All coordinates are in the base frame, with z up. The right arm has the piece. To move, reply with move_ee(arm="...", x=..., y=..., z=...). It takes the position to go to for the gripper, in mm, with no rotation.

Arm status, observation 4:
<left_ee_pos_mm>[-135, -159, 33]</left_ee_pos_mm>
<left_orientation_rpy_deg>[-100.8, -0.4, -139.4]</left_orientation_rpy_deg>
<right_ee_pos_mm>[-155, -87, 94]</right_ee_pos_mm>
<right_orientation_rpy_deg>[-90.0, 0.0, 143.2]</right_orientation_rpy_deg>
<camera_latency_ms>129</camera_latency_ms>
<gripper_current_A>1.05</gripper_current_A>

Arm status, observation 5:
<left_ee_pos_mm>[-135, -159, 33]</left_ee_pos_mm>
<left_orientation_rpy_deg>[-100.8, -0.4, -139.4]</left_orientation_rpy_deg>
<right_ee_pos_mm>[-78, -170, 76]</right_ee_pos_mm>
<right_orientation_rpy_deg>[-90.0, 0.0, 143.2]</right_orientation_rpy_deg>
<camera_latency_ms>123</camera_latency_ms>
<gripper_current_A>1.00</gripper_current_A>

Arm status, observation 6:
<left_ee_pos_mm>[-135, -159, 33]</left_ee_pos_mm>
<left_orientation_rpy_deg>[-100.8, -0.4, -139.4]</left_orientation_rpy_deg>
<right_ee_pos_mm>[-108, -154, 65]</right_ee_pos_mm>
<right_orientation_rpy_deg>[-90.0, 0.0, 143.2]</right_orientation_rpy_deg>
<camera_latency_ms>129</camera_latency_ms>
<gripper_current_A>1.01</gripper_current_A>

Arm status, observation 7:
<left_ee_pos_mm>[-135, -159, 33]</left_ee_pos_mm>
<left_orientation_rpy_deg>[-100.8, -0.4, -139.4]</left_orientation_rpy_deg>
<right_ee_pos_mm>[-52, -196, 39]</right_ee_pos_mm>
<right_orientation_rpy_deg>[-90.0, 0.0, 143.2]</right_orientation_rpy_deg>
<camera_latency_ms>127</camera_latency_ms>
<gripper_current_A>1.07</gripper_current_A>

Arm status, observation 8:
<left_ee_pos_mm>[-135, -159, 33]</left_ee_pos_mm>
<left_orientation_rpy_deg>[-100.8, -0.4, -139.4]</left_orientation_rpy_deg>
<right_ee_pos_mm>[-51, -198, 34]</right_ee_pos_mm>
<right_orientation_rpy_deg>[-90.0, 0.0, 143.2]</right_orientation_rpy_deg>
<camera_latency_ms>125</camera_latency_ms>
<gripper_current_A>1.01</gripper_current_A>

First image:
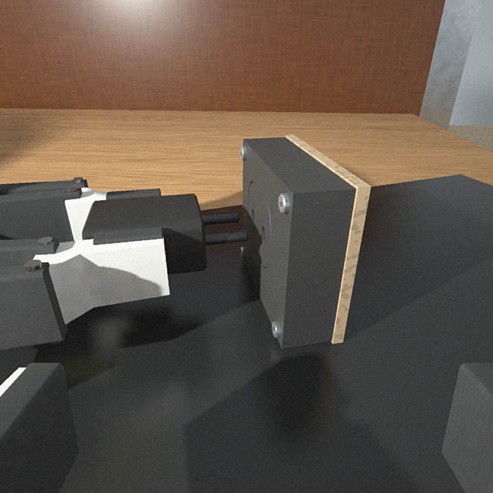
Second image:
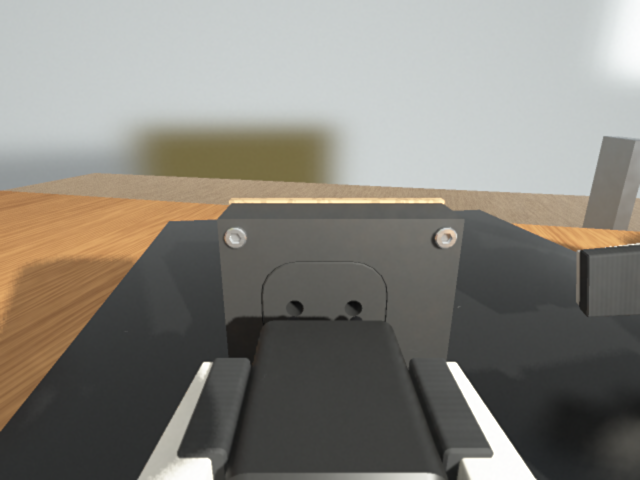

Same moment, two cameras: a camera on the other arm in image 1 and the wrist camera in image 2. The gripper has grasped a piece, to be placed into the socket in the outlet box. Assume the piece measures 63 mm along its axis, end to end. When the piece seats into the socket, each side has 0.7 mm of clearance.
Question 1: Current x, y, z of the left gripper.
[-135, -159, 33]
